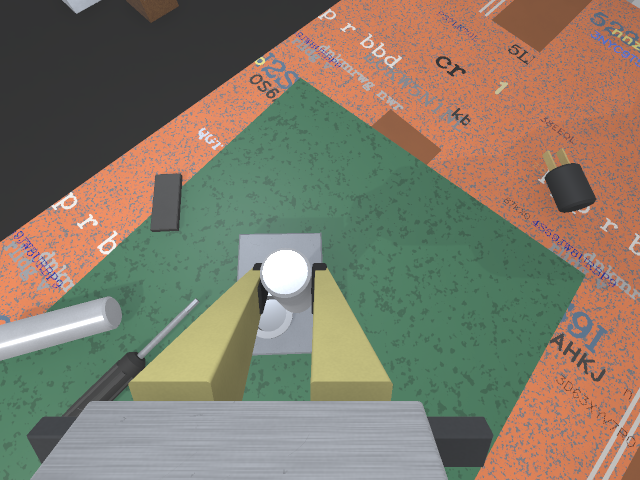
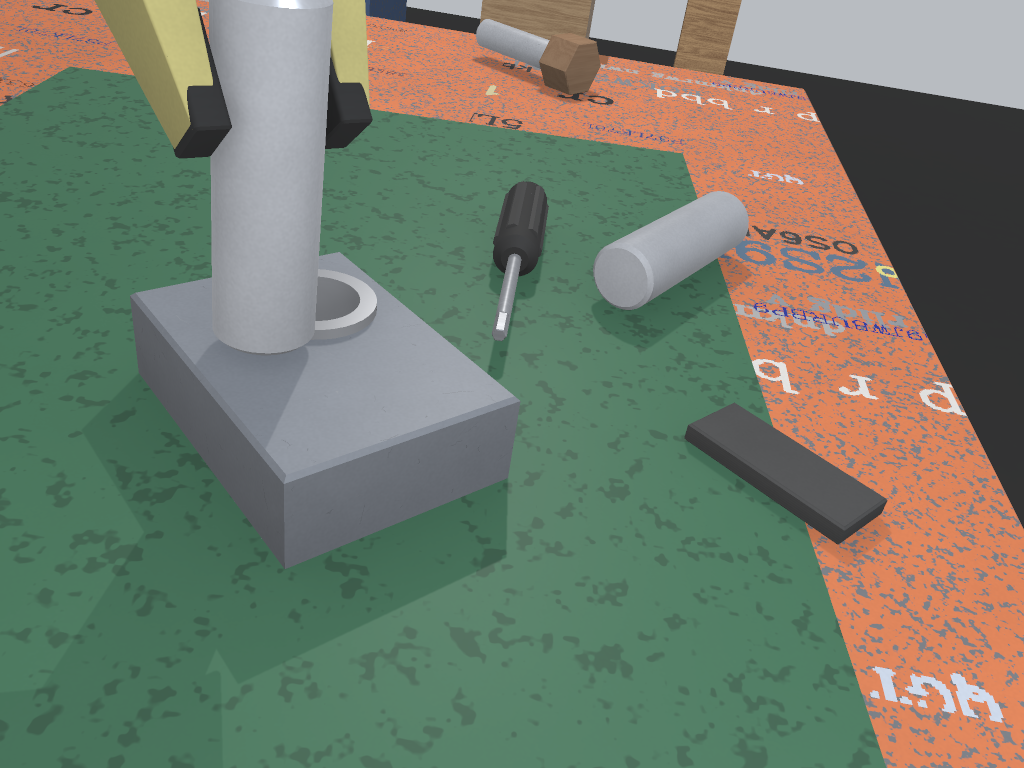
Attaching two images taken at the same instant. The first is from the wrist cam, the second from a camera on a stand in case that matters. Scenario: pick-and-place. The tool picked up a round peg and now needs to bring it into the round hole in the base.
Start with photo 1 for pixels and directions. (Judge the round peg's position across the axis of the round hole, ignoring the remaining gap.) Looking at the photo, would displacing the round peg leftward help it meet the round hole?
Yes

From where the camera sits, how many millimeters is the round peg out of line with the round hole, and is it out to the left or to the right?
18 mm, to the right
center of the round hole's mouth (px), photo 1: (268, 313)
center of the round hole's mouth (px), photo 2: (313, 297)
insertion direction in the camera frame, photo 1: [-0.04, 0.31, 0.95]
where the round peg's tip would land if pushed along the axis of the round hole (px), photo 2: (264, 334)

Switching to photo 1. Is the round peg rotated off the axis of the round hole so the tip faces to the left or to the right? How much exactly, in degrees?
2 degrees right
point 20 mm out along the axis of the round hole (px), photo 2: (314, 221)
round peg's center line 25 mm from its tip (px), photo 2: (266, 229)

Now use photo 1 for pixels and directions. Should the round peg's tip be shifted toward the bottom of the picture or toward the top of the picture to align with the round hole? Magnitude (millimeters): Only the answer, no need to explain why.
11 mm down

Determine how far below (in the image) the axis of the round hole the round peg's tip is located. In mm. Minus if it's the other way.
-11
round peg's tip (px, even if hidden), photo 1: (296, 295)
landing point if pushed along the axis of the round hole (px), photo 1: (297, 295)
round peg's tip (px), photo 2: (264, 332)
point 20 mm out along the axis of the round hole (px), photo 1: (264, 310)

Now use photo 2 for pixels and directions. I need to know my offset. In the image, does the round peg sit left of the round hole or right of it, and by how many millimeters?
Left of it, 11 mm
